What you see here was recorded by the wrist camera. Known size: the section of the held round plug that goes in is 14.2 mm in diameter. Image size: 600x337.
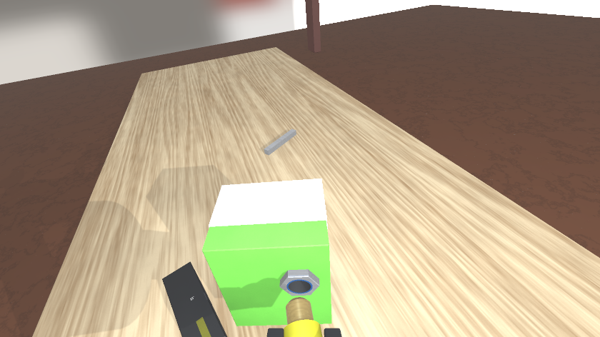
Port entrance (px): [299, 286]
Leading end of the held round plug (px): [297, 301]
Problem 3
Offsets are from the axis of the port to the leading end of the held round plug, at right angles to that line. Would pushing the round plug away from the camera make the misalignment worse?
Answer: No
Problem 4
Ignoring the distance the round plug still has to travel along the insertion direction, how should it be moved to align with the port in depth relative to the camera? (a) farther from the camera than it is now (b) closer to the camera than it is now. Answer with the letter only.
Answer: a
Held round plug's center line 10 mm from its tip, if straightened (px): [297, 321]
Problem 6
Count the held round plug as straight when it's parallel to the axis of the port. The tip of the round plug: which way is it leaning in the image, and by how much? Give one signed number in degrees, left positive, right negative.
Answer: 7.8°
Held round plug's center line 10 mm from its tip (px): [300, 321]
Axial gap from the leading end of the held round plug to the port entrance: 15 mm
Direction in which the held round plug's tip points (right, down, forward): [-0.11, -0.53, 0.84]
